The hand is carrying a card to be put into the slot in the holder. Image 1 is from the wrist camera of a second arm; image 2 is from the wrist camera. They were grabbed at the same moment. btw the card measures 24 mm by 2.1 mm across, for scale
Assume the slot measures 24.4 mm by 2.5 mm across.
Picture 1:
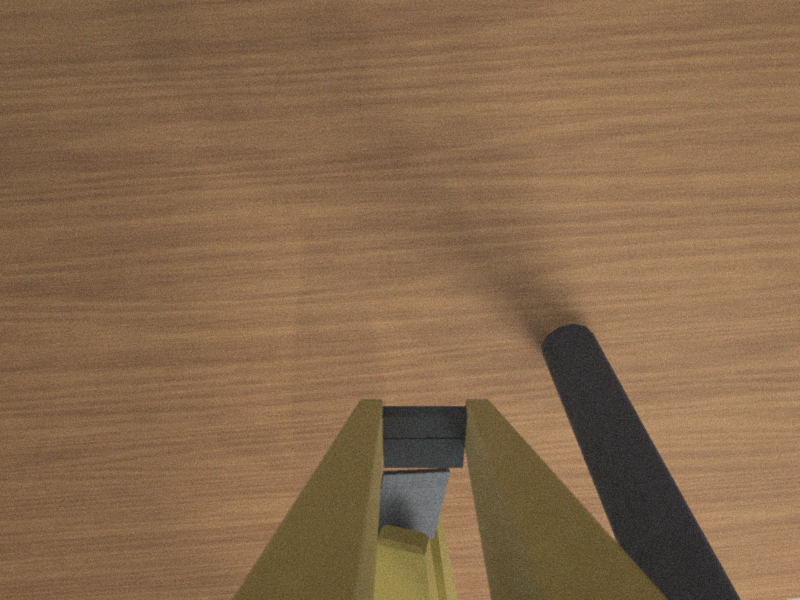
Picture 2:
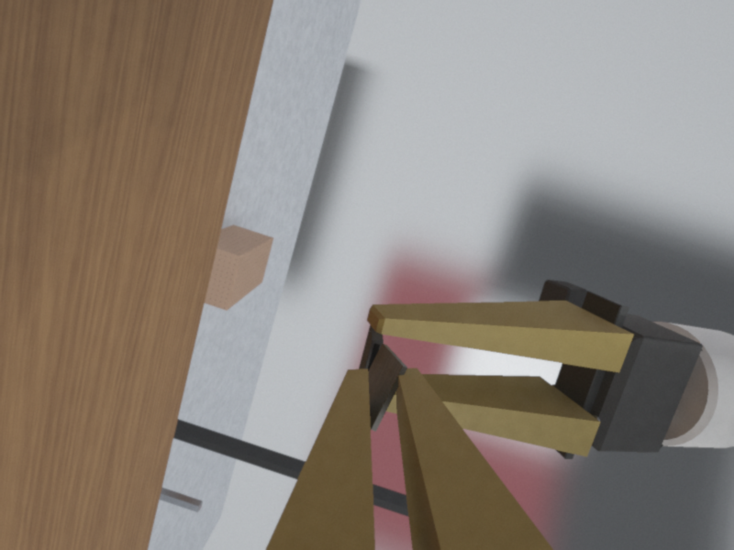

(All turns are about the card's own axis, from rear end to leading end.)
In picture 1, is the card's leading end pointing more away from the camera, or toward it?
Toward

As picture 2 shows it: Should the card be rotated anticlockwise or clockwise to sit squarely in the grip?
Anticlockwise

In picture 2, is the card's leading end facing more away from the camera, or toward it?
Away

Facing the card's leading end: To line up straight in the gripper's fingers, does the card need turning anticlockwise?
No
